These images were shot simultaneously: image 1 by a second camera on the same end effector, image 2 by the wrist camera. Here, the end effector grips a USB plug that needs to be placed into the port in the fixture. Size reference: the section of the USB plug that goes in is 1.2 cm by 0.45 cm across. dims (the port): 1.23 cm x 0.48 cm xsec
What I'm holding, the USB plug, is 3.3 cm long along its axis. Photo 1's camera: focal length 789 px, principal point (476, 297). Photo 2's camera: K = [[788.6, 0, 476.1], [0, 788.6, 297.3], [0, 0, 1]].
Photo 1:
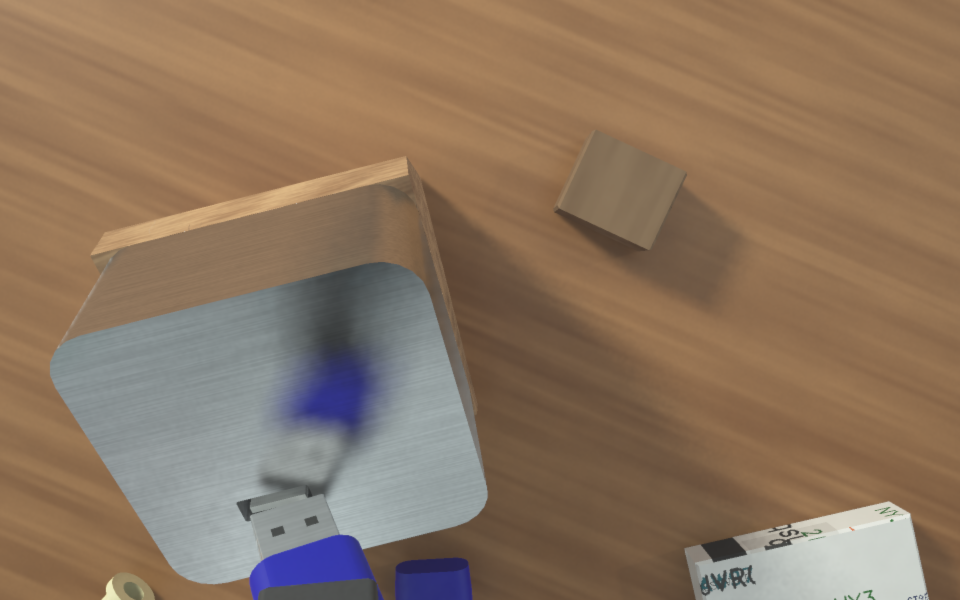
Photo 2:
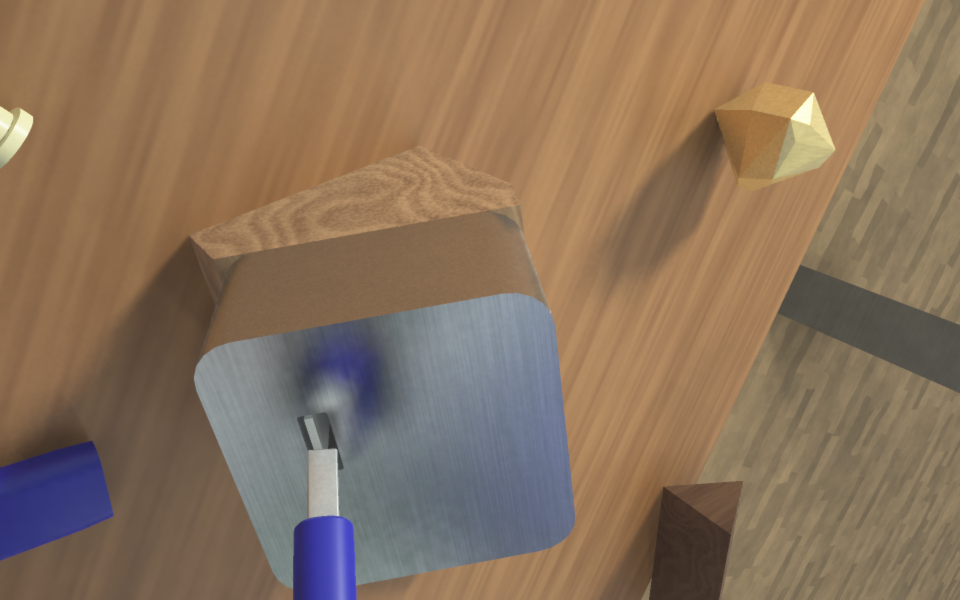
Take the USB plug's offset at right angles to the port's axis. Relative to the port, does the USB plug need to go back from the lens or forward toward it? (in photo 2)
Forward toward the lens, 2.3 mm.
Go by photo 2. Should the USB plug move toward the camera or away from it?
toward
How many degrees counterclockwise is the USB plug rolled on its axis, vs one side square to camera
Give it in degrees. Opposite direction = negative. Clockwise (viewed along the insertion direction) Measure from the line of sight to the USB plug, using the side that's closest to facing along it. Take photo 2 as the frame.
1
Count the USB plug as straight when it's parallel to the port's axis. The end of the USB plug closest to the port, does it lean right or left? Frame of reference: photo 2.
It leans left.
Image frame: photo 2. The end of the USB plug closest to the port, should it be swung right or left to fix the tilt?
It should be swung right.
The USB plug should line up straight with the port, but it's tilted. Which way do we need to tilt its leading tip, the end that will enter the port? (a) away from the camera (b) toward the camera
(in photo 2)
a
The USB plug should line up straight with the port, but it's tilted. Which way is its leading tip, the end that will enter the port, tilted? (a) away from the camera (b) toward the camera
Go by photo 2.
b
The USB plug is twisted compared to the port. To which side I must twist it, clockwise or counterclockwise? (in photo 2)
Counterclockwise
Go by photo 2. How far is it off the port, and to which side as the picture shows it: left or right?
0.7 mm to the right
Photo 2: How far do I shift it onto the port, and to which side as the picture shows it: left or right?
0.7 mm to the left
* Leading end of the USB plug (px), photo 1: (288, 513)
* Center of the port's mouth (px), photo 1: (276, 503)
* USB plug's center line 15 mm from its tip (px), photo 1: (310, 578)
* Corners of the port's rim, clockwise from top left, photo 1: (235, 502), (307, 484), (316, 504), (246, 522)
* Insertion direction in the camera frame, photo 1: [-0.12, -0.51, 0.85]
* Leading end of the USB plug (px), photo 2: (323, 468)
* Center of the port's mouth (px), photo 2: (320, 443)
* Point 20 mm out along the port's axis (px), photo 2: (312, 541)
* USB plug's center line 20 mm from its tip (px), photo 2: (325, 593)
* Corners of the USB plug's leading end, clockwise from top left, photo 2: (307, 449), (337, 447), (338, 485), (310, 487)
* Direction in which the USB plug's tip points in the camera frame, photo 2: [-0.14, -0.75, 0.65]
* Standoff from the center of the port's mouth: 3.0 mm
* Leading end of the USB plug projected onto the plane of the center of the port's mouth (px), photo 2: (324, 454)
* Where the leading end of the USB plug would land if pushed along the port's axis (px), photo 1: (290, 500)
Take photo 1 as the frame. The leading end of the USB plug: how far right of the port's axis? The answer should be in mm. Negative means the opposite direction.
2.2
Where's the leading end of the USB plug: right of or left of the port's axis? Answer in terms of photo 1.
Right
